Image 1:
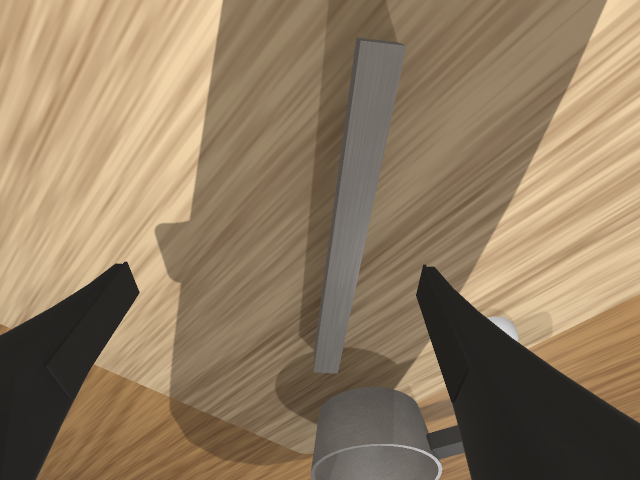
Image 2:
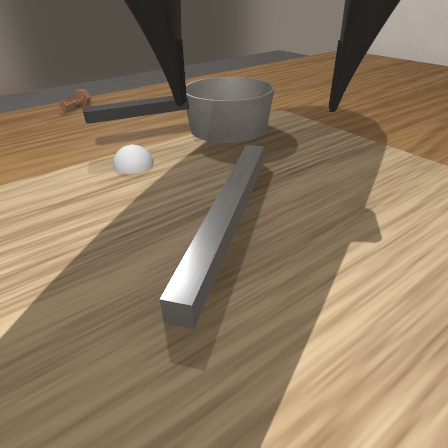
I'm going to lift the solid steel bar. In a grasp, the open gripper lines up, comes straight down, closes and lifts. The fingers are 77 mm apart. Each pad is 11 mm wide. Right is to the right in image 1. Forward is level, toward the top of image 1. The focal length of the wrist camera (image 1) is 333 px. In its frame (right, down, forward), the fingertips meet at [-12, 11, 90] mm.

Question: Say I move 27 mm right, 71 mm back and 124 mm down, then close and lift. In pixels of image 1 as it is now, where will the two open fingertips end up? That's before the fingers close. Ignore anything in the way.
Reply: [287, 238] and [397, 239]

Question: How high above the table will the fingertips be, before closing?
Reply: 3 mm

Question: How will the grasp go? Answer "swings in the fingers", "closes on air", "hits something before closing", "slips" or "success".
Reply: success

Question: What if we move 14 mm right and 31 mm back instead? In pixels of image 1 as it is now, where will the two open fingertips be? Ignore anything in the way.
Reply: [207, 350] and [446, 352]

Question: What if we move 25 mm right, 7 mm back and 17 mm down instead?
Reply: [242, 258] and [480, 261]
